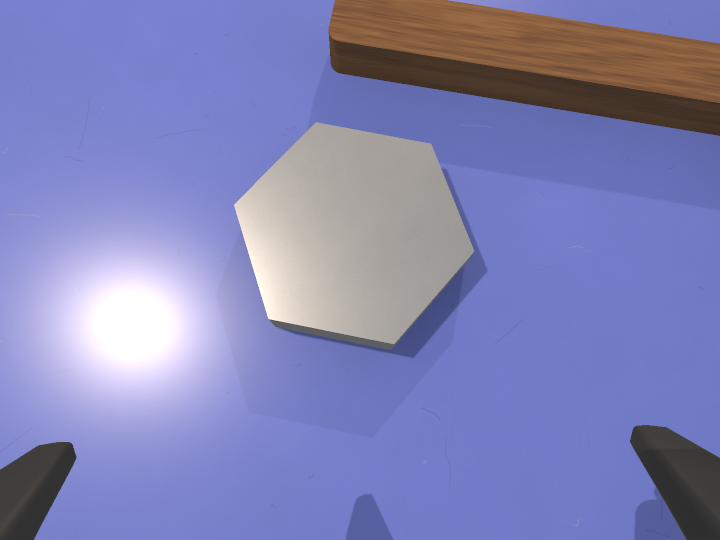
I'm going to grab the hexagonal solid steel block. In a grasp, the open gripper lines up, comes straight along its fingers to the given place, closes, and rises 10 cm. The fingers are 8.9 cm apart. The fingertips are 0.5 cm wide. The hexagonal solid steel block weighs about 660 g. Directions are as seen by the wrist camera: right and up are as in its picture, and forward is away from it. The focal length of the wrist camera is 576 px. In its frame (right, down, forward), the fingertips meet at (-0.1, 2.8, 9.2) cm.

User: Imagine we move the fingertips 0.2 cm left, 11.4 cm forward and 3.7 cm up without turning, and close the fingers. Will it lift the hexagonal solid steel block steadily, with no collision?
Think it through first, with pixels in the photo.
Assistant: Open fingertips: (226, 247) and (475, 241)
Their height above the table: 1.1 cm
Way in: clear.
The fingers overlap it by 1.1 cm from their tips.
Width at the pads: 7.8 cm
Once gripped, the pads press on it about 10° from head-on.
Weight: about 660 g
Center of mass: (353, 235)
The pads can hold that.
Answer: Yes.

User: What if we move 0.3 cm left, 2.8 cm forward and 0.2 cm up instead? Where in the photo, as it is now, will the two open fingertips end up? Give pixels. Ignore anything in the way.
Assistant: (127, 401) and (554, 389)

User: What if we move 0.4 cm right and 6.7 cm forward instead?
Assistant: (210, 374) and (533, 365)

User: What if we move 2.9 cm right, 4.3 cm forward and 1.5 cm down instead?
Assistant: (292, 456) and (669, 445)

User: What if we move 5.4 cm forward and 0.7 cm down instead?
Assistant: (180, 412) and (531, 402)

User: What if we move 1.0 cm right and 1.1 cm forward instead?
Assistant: (161, 431) and (656, 417)

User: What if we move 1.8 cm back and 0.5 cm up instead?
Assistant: (5, 453) and (696, 433)
